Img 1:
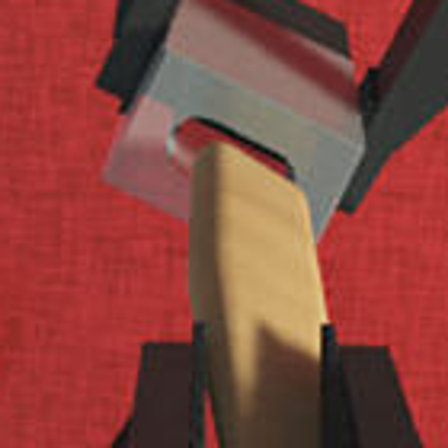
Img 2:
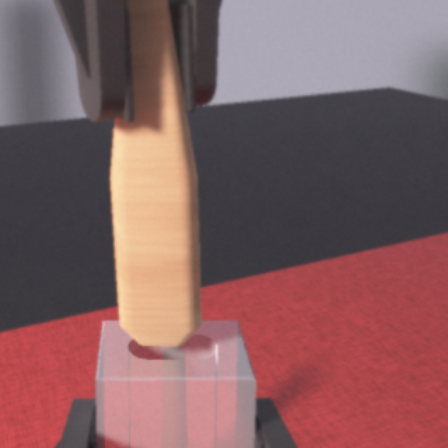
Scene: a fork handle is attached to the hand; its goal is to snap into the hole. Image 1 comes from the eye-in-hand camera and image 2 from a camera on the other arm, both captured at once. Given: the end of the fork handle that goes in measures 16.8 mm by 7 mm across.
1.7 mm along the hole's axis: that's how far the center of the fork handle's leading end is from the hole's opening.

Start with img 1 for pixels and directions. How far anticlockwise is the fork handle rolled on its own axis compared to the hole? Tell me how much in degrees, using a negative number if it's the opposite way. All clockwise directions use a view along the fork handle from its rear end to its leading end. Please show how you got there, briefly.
Across its leading end, its midline runs from (217, 156) to (279, 195)
Matched to the hole, that would run from (215, 159) to (281, 192)
So it's rolled about 6° clockwise
Answer: -6
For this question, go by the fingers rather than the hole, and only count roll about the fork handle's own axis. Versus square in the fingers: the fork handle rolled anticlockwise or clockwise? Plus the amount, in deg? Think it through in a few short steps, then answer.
Across its leading end, its midline runs from (217, 156) to (279, 195)
Square in the fingers, that would run from (211, 175) to (285, 176)
So it's rolled about 31° clockwise
Answer: 31 degrees clockwise
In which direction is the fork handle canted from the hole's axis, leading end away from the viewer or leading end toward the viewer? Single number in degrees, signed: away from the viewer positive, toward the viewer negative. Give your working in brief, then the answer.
Leading end at (248, 175)
50 mm back along its center line: (263, 382)
If it were straight, that would be at (233, 390)
The difference has a component of 10.9 px toward the viewer
At about 10.06 px/mm, that's 10.9 / 10.06 = 1.1 mm
Its rear end leans asin(1.1 / 50) = 1° that way, so its leading end points away from the viewer
Answer: 1
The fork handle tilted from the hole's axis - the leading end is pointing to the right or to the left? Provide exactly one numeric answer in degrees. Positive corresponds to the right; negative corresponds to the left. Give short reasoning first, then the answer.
Leading end at (248, 175)
50 mm back along its center line: (263, 382)
If it were straight, that would be at (233, 390)
The difference has a component of 29.0 px to the right
At about 10.34 px/mm, that's 29.0 / 10.34 = 2.8 mm
Its rear end leans asin(2.8 / 50) = 3° that way, so its leading end points to the left
Answer: -3
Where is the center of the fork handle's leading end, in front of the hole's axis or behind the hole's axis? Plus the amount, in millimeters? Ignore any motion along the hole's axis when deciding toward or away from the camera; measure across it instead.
0.6 mm behind
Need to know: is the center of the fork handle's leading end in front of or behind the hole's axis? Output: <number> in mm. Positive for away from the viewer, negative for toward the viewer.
0.6
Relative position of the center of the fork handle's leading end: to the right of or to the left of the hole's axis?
Right
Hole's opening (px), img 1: (231, 164)
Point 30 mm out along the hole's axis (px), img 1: (220, 272)
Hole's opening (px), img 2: (172, 346)
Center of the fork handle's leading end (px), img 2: (161, 339)
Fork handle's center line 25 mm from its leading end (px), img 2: (155, 226)
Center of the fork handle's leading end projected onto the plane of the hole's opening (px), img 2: (161, 347)
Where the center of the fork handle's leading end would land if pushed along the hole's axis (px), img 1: (248, 170)
